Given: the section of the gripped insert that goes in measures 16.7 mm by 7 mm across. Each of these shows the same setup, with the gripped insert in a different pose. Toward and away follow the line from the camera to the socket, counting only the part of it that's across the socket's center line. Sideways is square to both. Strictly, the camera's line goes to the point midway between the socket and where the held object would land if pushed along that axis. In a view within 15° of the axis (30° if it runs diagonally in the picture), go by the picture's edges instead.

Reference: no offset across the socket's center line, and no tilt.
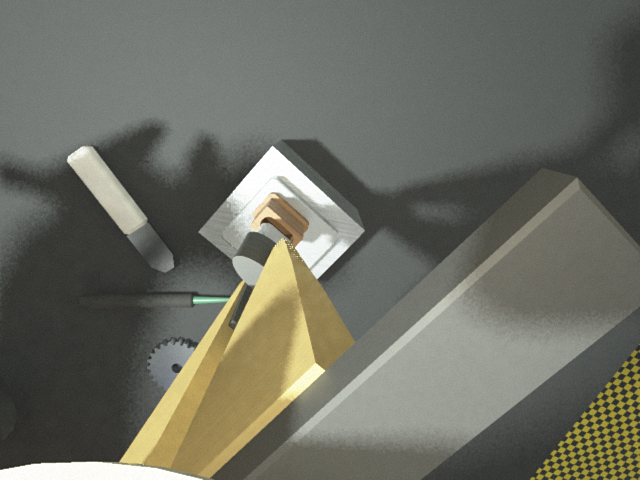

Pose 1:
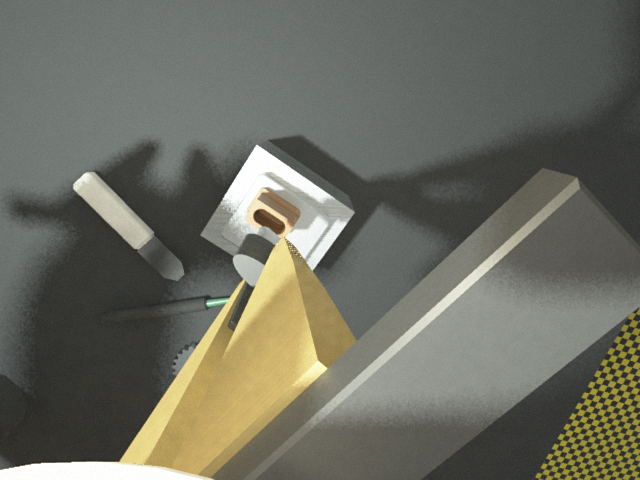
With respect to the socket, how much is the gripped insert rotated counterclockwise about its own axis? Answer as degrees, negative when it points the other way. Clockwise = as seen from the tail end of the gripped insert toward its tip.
-8
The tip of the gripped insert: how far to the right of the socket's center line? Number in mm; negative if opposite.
+4.6
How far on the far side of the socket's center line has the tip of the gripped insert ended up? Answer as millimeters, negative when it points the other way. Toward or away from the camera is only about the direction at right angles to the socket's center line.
+1.2
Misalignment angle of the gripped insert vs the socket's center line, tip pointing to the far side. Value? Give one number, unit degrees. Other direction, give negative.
+2
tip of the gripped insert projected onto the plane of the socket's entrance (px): (277, 227)
